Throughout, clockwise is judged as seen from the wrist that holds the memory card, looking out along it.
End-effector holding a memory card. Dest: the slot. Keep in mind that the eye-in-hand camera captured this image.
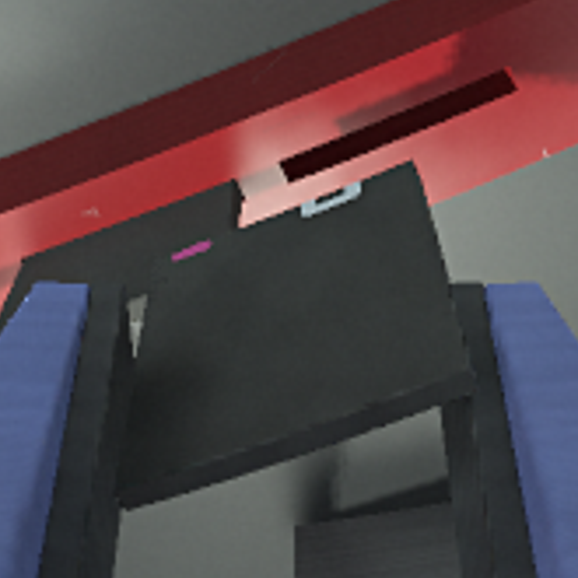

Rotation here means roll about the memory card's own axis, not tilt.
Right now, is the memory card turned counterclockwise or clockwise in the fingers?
Counterclockwise

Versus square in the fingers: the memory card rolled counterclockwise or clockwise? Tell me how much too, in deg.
Counterclockwise, 23.6 degrees
